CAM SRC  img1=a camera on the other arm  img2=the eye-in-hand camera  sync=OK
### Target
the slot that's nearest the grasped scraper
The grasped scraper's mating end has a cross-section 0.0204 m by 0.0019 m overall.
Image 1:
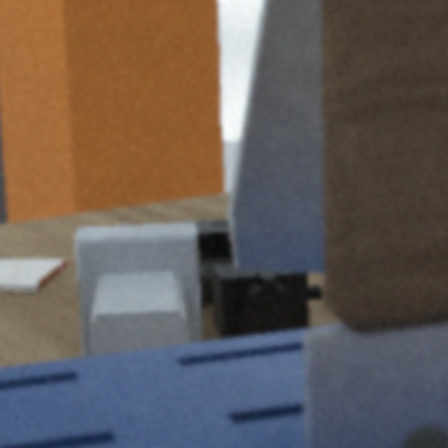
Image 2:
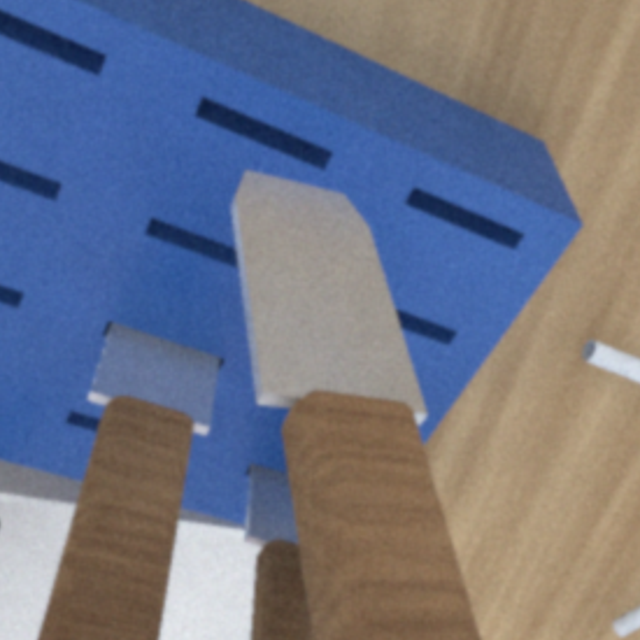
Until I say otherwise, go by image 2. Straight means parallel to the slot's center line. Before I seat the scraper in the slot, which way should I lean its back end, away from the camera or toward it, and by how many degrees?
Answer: Toward the camera, by 6 degrees.
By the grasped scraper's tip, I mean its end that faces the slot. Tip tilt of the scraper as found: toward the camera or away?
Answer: As found, the tip is tilted 6° toward the camera.
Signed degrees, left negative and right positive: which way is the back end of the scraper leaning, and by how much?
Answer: +9°
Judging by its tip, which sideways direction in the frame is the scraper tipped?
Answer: Left
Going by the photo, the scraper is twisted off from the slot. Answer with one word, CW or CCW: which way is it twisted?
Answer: CCW
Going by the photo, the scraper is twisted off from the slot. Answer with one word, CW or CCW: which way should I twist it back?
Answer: CW
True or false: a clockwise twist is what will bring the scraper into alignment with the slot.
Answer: True
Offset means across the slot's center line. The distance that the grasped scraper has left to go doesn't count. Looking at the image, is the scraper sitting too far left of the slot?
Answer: No
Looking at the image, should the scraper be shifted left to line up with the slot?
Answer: Yes
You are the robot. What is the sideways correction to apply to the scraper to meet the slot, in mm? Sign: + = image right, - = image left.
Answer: -5.1 mm
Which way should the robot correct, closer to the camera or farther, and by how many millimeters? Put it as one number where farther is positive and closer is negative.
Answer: -1.9 mm
